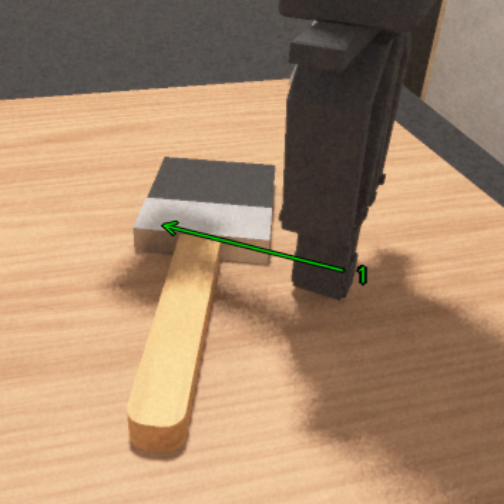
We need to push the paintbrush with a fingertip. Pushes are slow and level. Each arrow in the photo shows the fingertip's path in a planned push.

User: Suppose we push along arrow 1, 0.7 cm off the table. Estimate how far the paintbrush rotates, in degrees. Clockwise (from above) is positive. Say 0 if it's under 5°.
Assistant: -11
